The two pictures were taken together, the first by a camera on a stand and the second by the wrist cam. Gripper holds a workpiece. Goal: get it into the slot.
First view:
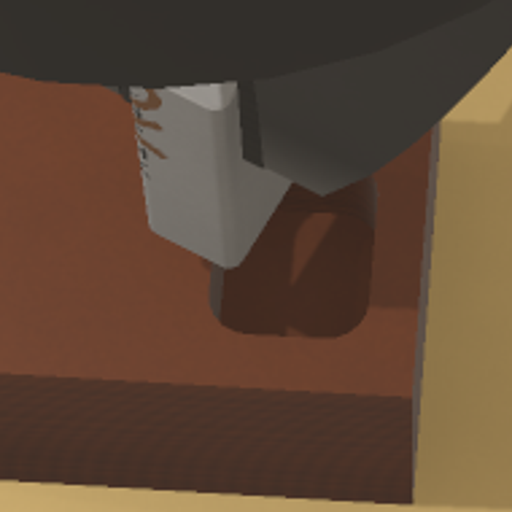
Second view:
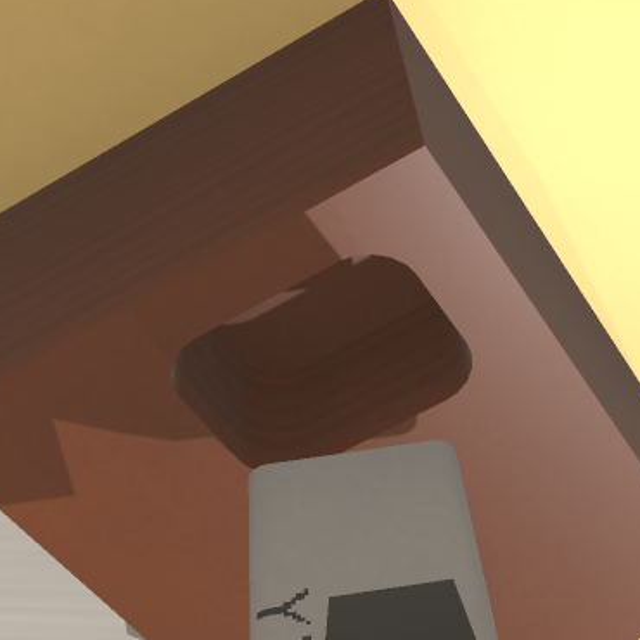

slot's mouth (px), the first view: (293, 244)
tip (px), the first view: (227, 191)
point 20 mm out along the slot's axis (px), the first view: (284, 143)
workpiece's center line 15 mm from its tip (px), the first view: (220, 116)
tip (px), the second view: (357, 502)
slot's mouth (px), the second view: (323, 370)
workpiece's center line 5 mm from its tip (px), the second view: (363, 555)
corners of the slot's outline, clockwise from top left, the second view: (148, 363), (387, 235), (492, 377), (266, 490)
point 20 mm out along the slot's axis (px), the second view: (341, 587)
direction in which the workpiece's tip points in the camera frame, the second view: [-0.08, -0.46, 0.88]
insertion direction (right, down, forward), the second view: [-0.08, -0.49, 0.87]
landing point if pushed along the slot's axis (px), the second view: (350, 430)
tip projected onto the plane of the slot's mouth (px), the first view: (231, 227)

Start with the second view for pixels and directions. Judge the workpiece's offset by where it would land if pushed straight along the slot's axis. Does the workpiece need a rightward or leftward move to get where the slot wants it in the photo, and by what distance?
Leftward, 1.6 mm

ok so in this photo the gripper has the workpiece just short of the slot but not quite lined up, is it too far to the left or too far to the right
too far to the right

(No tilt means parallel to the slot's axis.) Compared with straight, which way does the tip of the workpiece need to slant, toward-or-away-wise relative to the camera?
Toward the camera

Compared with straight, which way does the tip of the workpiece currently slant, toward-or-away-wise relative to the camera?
Away from the camera

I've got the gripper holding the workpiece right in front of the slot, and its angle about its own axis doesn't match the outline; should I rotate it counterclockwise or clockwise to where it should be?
Rotate it 25° counterclockwise.

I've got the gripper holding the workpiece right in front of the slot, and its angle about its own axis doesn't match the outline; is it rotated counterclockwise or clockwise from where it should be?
It's rotated 25° clockwise from where it should be.

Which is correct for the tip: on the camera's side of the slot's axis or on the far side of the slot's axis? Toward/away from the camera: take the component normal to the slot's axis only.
far side

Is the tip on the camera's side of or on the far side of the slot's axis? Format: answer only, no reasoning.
far side

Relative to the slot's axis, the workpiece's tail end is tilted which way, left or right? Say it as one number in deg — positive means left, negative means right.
0
